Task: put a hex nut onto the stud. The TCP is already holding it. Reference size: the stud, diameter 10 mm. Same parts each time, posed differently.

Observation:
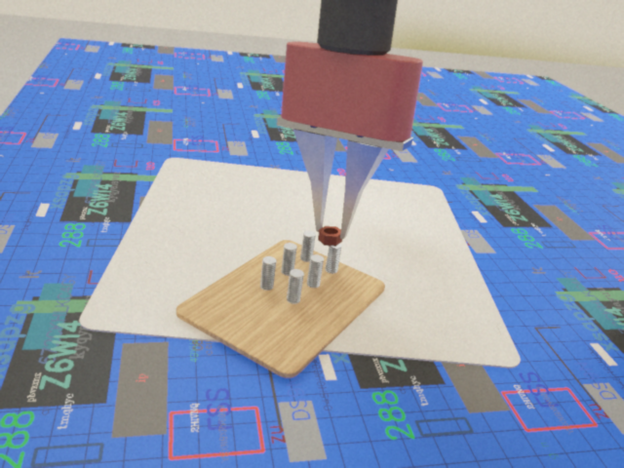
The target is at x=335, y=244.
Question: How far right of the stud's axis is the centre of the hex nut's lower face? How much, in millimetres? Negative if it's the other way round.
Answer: -4.4

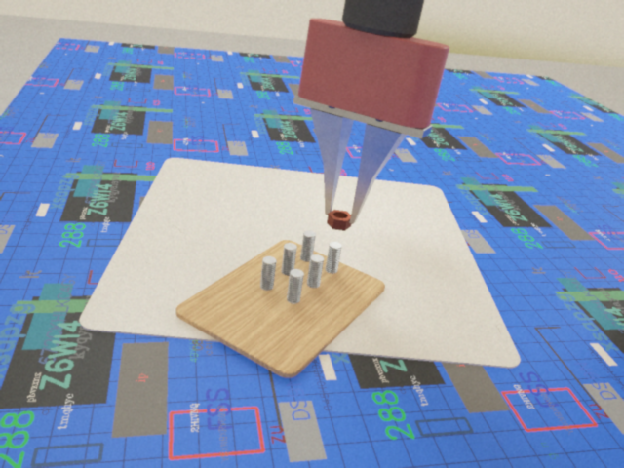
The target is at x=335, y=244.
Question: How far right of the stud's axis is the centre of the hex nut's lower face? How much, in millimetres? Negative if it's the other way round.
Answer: 0.0

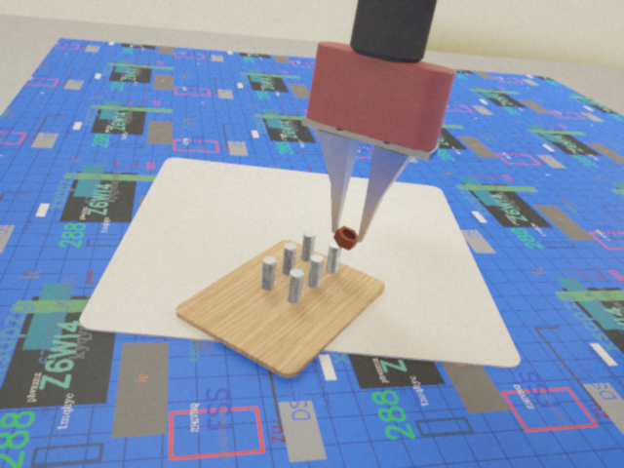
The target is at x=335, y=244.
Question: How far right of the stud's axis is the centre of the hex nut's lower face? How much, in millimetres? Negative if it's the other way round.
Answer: +5.7

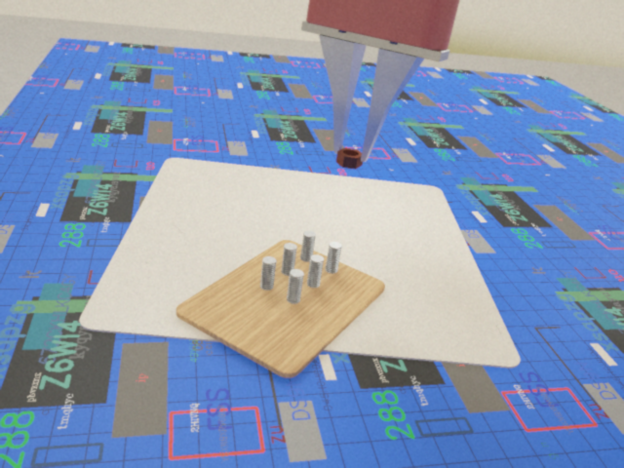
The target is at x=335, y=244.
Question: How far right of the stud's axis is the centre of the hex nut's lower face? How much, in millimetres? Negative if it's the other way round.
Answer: 0.0

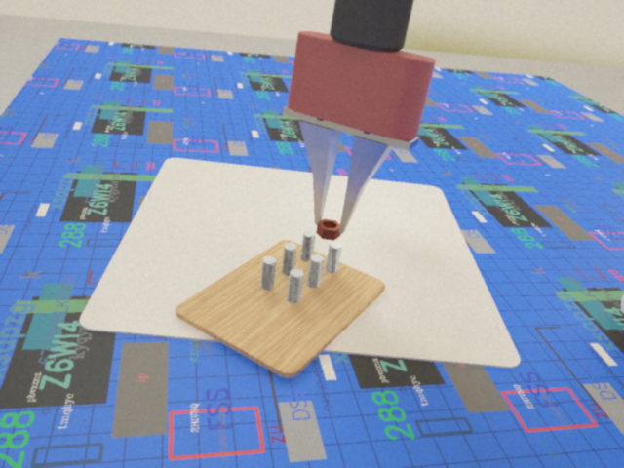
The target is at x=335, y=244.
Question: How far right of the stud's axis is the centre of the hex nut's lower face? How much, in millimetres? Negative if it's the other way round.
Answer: -6.5

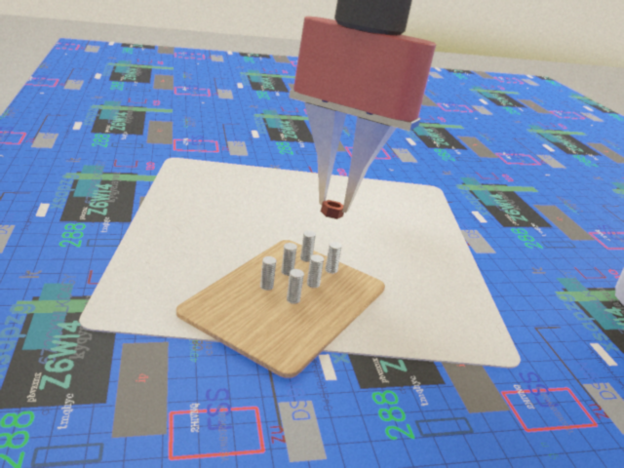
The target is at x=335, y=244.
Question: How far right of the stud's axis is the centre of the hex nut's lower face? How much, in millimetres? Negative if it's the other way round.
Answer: -6.7

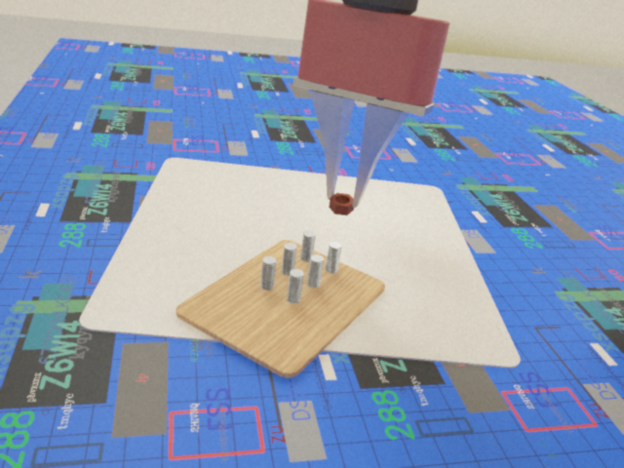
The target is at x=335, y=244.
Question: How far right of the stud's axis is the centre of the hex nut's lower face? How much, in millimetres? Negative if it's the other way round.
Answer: -0.2

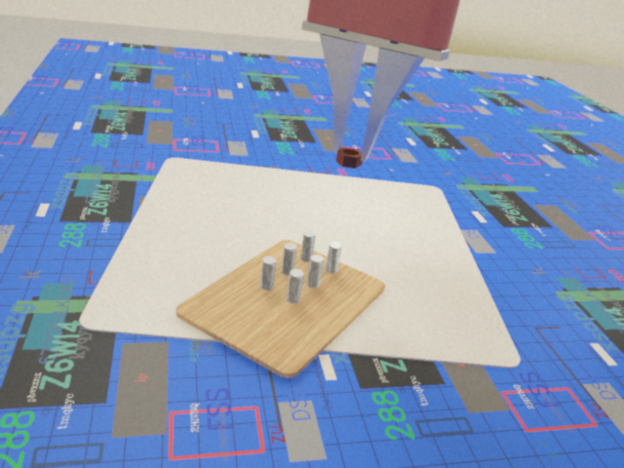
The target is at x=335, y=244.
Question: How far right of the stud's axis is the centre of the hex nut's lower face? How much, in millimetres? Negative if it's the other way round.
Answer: -0.2
